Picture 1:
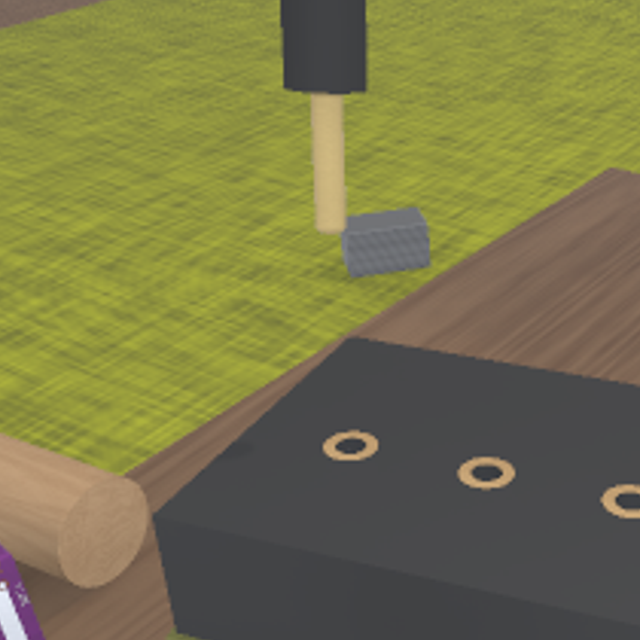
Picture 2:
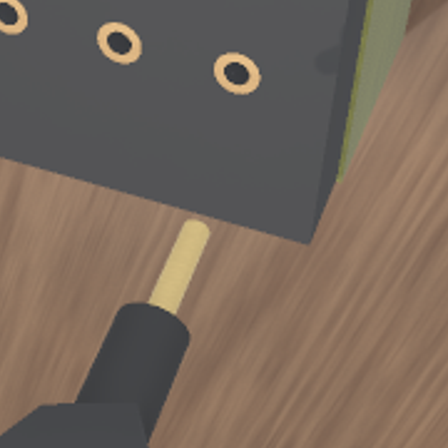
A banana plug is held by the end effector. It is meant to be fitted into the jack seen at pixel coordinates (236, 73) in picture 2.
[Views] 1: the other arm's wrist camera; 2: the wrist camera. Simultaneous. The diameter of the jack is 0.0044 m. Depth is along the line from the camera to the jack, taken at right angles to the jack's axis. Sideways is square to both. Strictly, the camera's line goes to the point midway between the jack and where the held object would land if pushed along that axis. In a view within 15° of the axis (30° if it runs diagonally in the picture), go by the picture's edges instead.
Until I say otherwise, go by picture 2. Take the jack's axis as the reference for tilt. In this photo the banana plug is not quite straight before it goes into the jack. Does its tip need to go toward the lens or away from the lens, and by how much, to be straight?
Away from the lens, 7°
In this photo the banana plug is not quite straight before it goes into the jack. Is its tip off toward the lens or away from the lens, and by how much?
Toward the lens, 7°
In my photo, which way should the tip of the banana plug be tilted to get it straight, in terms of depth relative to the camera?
Away from the camera
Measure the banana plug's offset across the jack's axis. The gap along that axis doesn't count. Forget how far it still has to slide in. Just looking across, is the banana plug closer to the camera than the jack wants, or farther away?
farther away
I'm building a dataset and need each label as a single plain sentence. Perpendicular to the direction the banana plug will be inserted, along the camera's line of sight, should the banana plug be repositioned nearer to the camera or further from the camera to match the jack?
It should be repositioned nearer to the camera.
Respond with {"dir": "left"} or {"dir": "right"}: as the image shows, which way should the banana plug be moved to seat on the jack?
{"dir": "left"}
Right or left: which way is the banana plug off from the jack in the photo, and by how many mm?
Right, 6.3 mm
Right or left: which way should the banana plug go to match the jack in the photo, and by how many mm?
Left, 6.3 mm
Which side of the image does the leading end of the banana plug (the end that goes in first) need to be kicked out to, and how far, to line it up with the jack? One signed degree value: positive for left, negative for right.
-4°
